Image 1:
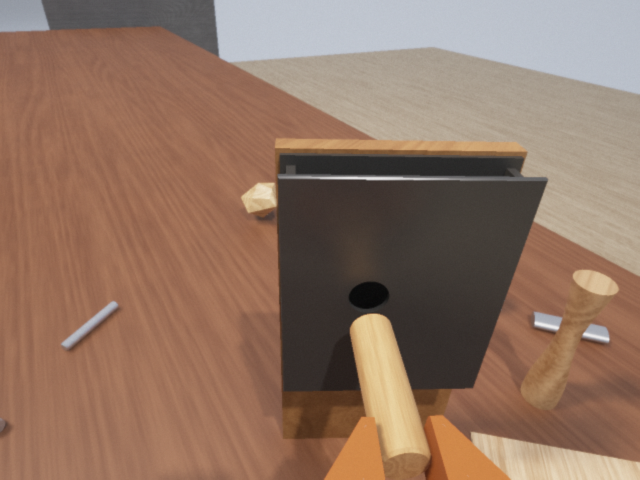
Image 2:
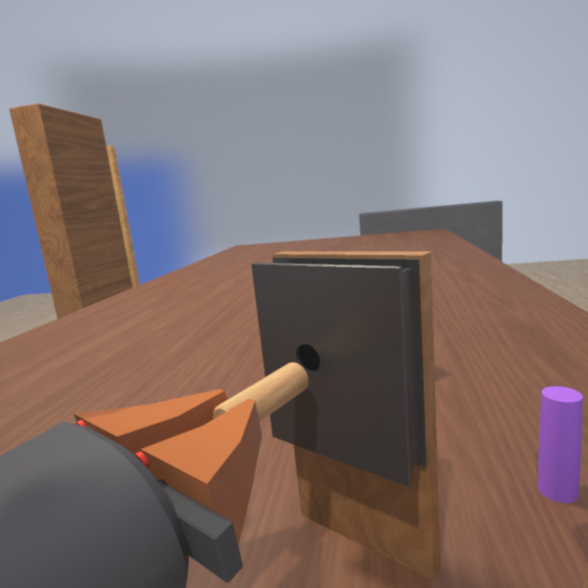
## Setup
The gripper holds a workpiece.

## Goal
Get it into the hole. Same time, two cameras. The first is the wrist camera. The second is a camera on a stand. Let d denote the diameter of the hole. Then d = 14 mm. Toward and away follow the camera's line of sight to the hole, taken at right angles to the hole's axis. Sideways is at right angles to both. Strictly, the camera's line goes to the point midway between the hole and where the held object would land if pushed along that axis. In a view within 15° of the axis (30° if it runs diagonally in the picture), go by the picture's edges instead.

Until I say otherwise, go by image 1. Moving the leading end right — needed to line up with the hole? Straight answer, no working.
yes
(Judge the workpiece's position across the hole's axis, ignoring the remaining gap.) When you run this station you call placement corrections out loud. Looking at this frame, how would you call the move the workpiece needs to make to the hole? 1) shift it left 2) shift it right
2
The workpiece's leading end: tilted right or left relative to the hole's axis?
left
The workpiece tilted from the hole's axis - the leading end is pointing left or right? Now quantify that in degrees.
left, 2°
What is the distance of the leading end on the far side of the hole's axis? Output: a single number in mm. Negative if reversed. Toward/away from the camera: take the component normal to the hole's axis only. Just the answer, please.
5
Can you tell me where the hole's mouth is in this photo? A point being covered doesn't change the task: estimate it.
[368, 297]
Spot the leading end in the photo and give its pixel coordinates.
[370, 327]
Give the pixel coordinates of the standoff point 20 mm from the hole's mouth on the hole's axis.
[378, 341]
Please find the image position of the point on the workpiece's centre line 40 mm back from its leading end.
[399, 442]
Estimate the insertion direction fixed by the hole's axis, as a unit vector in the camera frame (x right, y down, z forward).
[-0.04, -0.55, 0.83]
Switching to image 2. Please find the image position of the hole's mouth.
[307, 358]
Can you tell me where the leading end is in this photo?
[297, 376]
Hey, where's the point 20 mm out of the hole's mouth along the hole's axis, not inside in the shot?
[279, 374]
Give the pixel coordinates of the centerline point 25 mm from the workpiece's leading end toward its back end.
[261, 399]
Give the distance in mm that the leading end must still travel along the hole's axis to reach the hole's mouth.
9 mm
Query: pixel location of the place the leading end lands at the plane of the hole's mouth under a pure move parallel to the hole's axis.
[308, 369]
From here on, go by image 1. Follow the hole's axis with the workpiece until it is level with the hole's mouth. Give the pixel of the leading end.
[366, 309]
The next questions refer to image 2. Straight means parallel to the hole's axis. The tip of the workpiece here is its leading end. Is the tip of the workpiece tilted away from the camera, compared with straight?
Yes
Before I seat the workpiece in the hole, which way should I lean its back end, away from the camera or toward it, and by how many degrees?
Away from the camera, by 2 degrees.
